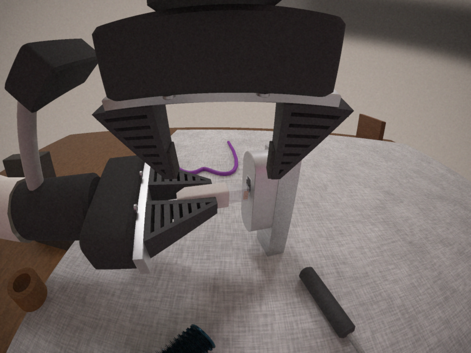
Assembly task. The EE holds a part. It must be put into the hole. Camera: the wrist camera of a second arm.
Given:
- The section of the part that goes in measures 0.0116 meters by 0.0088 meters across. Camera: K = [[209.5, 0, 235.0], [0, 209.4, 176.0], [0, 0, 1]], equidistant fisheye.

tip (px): [247, 191]
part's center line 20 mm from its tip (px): [220, 195]
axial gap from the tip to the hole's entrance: 1.5 mm
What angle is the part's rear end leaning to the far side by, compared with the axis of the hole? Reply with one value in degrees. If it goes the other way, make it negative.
-1.3
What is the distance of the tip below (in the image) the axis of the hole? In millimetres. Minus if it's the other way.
4.5
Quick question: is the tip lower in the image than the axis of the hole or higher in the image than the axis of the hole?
lower
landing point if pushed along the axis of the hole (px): [249, 191]
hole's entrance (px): [248, 185]
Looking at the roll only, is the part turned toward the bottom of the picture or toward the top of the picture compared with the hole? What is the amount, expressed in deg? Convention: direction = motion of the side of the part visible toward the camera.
Can't tell exactly from this view: somewhere between 10.0° up and 19.0° down. A closer look or another angle would help.
